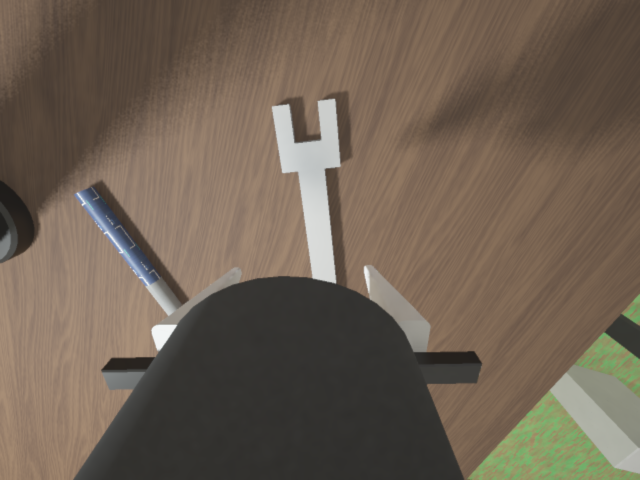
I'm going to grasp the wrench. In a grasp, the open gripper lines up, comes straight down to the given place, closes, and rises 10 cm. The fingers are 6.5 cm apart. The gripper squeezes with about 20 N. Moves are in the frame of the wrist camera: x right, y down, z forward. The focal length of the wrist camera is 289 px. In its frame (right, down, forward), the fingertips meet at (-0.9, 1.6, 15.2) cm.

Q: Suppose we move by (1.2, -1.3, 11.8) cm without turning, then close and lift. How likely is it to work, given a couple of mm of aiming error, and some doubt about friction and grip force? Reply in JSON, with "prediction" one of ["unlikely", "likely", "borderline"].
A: {"prediction": "borderline"}

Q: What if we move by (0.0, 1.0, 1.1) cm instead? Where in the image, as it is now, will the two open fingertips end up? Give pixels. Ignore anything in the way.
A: (246, 287) and (361, 285)

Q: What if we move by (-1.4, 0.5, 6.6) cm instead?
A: (246, 268) and (332, 266)

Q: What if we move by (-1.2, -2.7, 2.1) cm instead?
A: (230, 222) and (339, 220)

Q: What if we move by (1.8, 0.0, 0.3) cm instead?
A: (276, 270) and (397, 268)

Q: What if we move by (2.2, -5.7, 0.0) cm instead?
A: (283, 163) and (406, 160)

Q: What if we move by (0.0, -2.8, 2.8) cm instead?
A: (253, 221) and (357, 219)

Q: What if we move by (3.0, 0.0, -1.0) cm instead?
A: (295, 273) and (427, 270)

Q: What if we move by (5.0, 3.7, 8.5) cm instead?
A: (330, 304) and (409, 303)
